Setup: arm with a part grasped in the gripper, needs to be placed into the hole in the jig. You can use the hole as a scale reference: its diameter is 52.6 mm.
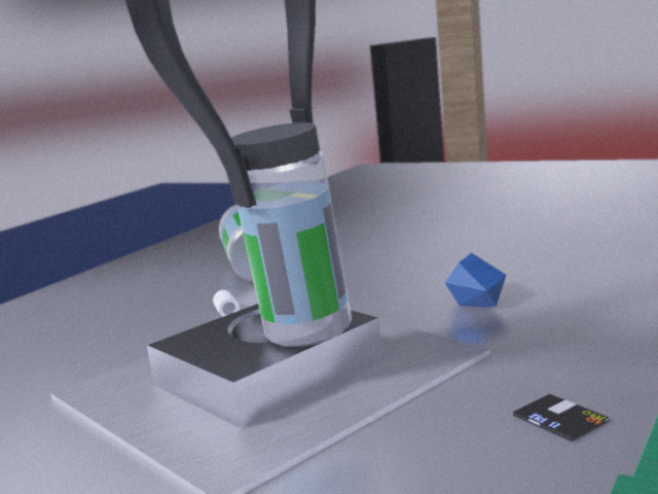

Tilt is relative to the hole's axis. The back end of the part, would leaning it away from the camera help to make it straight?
Yes
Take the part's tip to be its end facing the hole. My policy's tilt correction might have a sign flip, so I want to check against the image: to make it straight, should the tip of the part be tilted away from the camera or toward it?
The tip should be tilted toward the camera.
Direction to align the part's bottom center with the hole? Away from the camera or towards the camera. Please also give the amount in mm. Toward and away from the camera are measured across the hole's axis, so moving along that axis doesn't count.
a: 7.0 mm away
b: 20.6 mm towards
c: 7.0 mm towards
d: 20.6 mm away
d
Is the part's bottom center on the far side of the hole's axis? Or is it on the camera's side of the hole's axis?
camera's side
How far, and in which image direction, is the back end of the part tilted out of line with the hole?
4° to the left
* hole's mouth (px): (280,322)
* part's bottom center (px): (308,328)
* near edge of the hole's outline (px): (281,340)
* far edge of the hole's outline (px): (278,306)
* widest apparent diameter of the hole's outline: 98 px
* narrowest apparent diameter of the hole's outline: 34 px
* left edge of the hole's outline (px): (231,328)
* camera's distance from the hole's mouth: 41.4 cm
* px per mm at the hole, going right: 1.9
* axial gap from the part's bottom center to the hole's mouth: 2.3 mm
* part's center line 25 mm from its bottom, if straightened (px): (303,281)
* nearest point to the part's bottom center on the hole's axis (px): (279,318)
